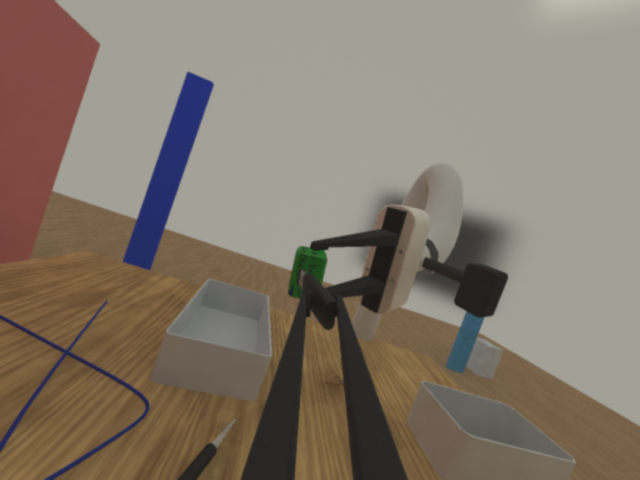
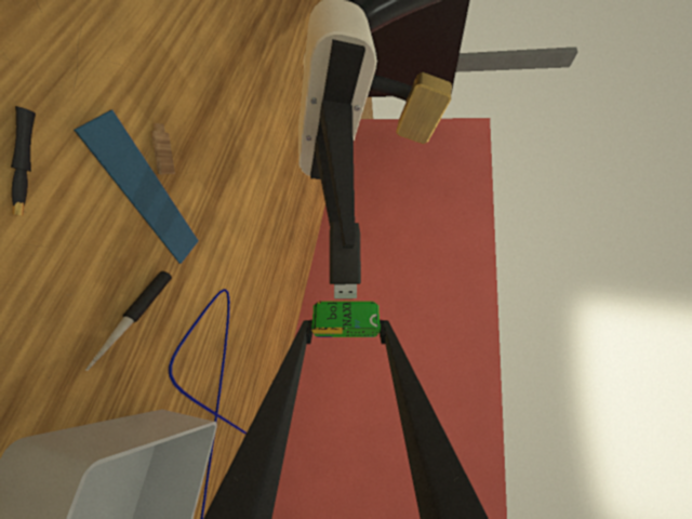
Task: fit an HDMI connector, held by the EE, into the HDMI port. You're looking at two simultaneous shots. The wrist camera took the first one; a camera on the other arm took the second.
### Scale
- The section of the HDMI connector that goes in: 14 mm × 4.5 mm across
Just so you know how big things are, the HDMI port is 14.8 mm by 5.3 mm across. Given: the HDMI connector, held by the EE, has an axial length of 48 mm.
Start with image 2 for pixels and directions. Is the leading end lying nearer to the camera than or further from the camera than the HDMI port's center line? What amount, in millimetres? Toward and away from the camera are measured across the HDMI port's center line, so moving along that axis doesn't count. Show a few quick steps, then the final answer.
Image 2: leading end at (345, 298), HDMI port at (344, 308)
Image 1: leading end at (303, 280), HDMI port at (300, 277)
Let g be the gap along the axis, d the offset away from image 2's camera, and s the offset to the right in image 2
s ≈ 0.6 mm
In image 2 it looks 6.3 mm out along the axis: 0.95 g - 0.3 d = 6.3
In image 1 it looks 1.9 mm across the axis (right is positive): -1.0 d + 0.07 s = 1.9
Solving: g = 6.0 mm, d = -1.9 mm
=> nearer, 1.9 mm
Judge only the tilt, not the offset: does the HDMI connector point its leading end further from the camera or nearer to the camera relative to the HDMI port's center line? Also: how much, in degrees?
further, 22°
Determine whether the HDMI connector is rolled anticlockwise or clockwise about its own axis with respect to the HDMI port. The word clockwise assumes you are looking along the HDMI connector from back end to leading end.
anticlockwise
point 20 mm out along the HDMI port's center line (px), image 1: (299, 288)
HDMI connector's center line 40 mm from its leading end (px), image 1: (324, 308)
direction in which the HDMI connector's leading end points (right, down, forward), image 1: [-0.38, -0.29, 0.88]
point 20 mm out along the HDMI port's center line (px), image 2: (344, 279)
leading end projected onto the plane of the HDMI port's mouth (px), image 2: (345, 307)
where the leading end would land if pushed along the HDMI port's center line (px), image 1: (303, 277)
